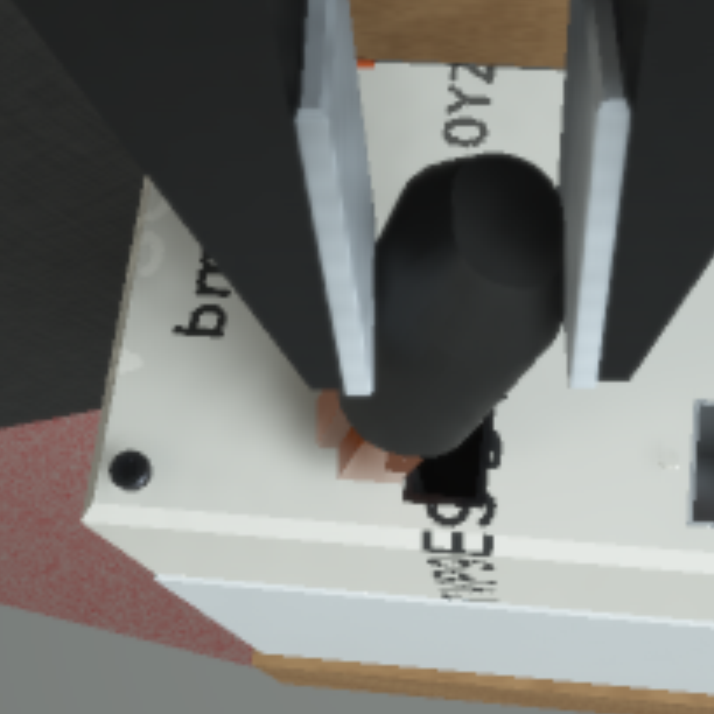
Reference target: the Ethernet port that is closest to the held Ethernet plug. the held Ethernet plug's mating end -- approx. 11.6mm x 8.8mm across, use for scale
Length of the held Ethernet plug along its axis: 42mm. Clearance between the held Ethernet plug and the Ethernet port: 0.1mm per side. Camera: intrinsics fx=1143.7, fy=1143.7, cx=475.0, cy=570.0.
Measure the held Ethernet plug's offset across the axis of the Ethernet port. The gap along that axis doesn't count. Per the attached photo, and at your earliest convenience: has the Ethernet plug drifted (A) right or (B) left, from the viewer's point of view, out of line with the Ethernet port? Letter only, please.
B
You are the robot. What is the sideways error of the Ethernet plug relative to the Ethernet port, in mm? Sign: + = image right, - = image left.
-8 mm
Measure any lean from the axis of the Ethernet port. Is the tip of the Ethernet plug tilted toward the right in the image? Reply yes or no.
no
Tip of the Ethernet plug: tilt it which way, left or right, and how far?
21.8° to the right
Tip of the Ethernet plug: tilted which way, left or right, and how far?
21.8° to the left
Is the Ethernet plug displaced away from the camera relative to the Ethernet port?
Yes
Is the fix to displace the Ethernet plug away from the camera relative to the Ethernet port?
No
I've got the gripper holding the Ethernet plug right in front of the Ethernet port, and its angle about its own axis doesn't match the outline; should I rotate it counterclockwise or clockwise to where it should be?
Rotate it 7.5° clockwise.
